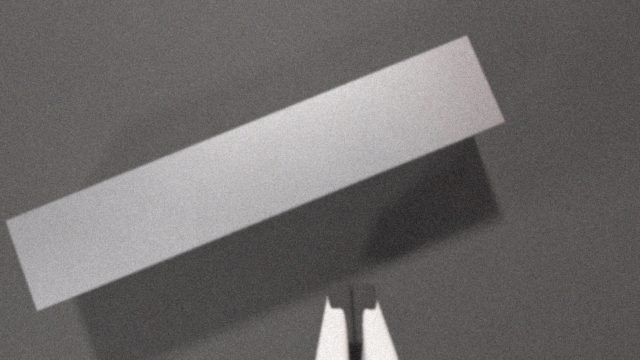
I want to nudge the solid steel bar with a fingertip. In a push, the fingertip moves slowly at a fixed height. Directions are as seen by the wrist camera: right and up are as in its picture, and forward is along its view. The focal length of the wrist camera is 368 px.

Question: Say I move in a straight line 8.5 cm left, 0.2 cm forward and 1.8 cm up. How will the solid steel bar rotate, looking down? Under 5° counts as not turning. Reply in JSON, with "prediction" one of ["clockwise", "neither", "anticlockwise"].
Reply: {"prediction": "clockwise"}
